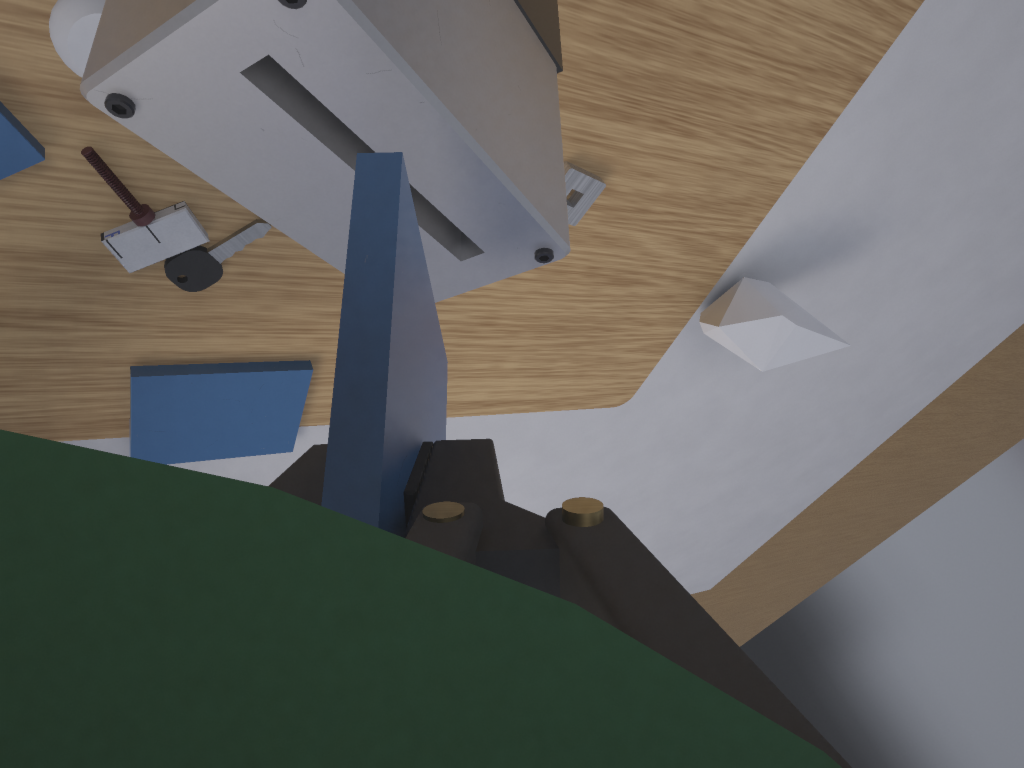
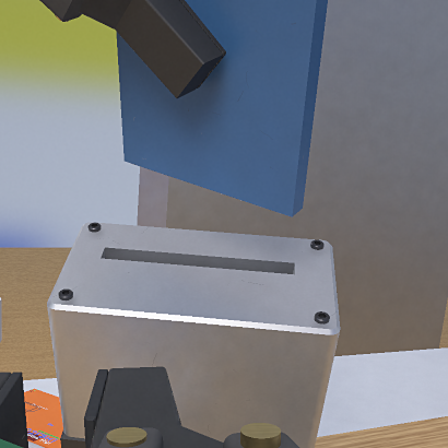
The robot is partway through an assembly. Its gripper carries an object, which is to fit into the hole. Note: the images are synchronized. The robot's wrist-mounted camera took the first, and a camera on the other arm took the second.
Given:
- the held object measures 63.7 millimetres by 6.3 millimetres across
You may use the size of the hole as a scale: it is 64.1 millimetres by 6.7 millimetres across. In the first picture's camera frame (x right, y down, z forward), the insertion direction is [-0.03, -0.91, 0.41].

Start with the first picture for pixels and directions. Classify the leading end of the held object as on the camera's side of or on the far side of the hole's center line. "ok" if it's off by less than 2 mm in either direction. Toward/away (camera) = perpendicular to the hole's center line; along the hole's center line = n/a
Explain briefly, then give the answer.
The first picture: leading end at (412, 280), hole at (383, 178)
The second picture: leading end at (207, 183), hole at (197, 260)
Let g be the gap along the axis, d the offset away from the first picture's camera, and s the offset to the right in the first picture
s ≈ 6.2 mm
In the first picture it looks 17.1 mm out along the axis: 0.76 g + 0.64 d - 0.02 s = 17.1
In the second picture it looks 24.4 mm out along the axis: 0.83 g - 0.39 d + 0.4 s = 24.4
Solving: g = 25.1 mm, d = -2.9 mm
Final answer: camera's side

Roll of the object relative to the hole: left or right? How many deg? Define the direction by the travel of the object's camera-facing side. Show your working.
Across its leading end, its midline runs from (395, 281) to (430, 280)
Matched to the hole, that would run from (398, 285) to (427, 275)
So it's rolled about 29° right
Final answer: 29 degrees right

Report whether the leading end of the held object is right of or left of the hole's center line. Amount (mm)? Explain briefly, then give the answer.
Leading end at (412, 280), hole at (383, 178)
Gap along the axis ≈ 25.0 mm
Pushed straight in, it lands at (416, 171)
Its miss has a component of 32.5 px right
Scale that way ≈ 5.2 px/mm
Offset = 32.5 / 5.2 = 6.2 mm
Final answer: 6.2 mm right

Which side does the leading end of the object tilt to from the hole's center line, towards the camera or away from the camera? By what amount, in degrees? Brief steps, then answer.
If it were straight, the object would be seen about 58° from end-on
It's seen about 56° from end-on
Its tail end leans 58 - 56 = 2° towards the camera, so its leading end points away from the camera
Final answer: 2 degrees away

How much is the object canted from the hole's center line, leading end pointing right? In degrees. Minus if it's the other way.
1
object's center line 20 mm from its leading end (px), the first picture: (407, 381)
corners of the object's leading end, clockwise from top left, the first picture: (357, 152), (402, 150), (447, 361), (419, 362)
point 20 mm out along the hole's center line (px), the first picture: (378, 263)
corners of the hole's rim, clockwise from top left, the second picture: (104, 247), (294, 263), (294, 274), (100, 258)
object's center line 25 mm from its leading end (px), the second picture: (209, 106)
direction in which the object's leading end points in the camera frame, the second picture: [0.02, 0.78, 0.62]
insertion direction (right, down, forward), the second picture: [-0.01, 0.78, 0.63]
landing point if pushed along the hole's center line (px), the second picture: (204, 250)
